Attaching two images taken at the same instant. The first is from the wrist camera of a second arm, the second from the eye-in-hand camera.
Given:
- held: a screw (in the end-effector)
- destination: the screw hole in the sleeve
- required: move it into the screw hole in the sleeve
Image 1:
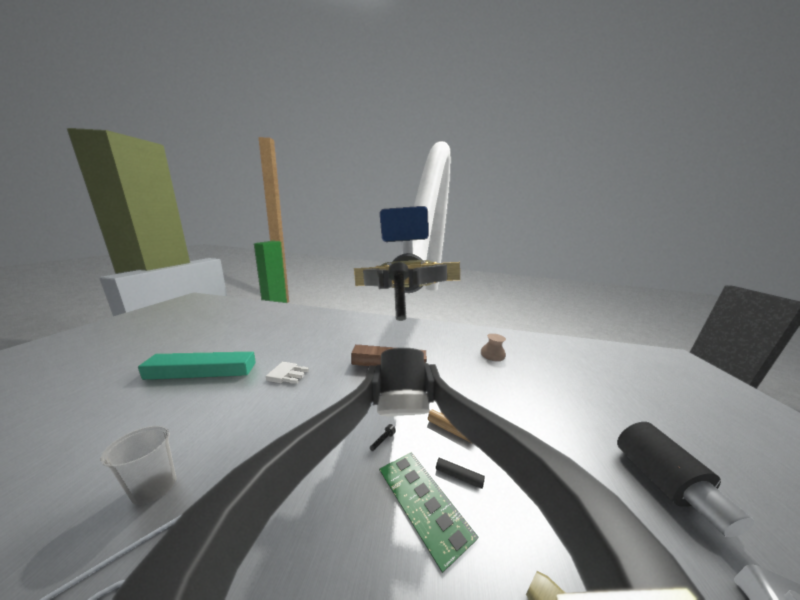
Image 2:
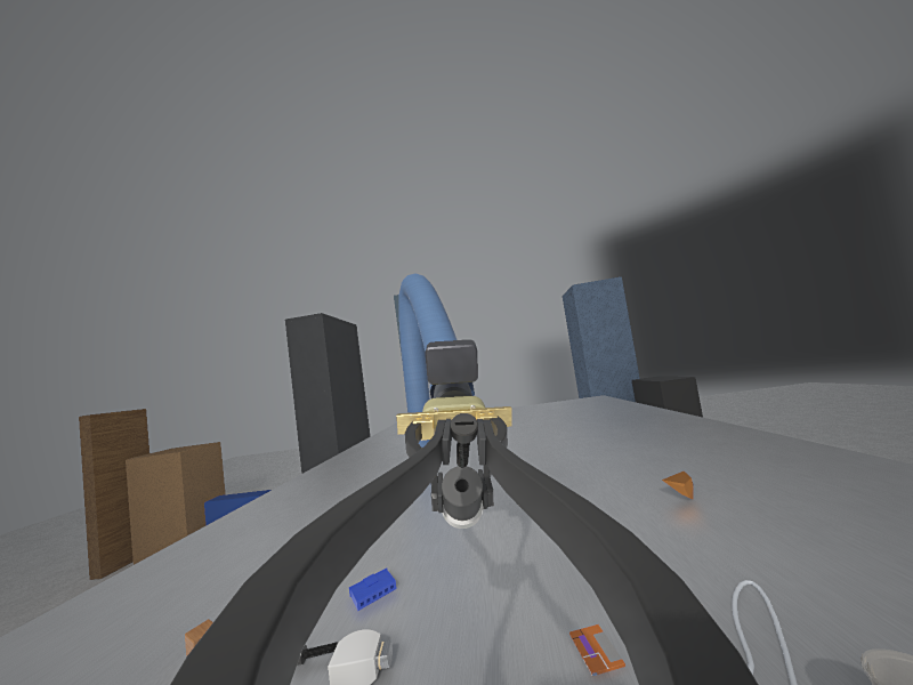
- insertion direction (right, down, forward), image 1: [0.03, 0.90, -0.43]
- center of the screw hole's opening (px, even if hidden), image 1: (402, 353)
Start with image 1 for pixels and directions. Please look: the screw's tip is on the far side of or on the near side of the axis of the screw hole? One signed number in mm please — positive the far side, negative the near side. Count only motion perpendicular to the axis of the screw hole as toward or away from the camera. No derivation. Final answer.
-3.1
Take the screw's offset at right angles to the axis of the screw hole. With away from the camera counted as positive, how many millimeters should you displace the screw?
3.1 mm
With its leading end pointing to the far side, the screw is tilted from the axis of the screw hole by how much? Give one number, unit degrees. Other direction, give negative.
-0.3
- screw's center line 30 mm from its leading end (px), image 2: (464, 427)
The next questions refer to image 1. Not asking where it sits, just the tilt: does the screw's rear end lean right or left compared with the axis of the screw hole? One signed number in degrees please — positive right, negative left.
-1.9
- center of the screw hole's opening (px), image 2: (462, 484)
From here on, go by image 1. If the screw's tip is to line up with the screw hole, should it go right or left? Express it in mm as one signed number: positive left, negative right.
-0.4
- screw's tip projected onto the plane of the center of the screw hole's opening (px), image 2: (462, 479)
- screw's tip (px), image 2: (462, 462)
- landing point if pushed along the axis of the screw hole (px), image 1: (401, 351)
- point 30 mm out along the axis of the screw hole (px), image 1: (401, 301)
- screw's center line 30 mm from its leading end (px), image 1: (398, 271)
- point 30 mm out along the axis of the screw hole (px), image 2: (461, 455)
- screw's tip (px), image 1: (401, 318)
